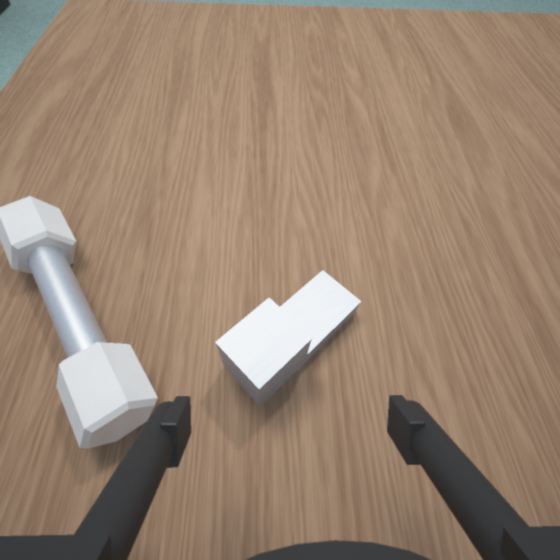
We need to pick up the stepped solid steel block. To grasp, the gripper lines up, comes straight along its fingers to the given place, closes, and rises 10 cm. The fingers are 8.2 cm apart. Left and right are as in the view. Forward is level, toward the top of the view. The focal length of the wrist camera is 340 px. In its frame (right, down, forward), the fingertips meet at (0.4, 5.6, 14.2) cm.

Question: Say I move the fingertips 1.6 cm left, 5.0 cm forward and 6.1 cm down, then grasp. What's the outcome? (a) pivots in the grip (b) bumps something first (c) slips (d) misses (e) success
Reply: e

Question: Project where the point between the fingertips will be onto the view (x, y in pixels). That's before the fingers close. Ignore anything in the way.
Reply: (259, 350)
